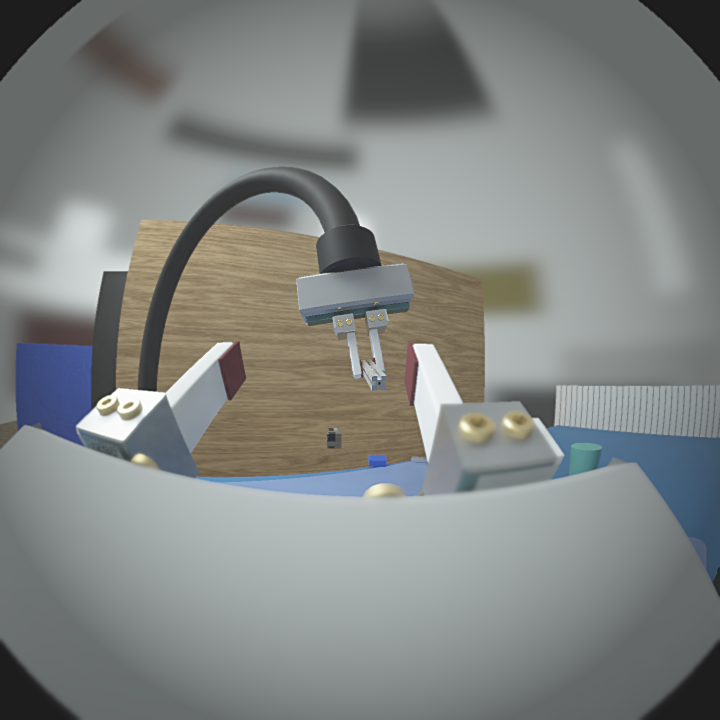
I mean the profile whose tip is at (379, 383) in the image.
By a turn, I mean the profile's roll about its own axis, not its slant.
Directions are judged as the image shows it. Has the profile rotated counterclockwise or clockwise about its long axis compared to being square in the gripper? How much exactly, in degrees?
8° clockwise

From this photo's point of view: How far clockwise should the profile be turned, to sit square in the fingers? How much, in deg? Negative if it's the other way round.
-8
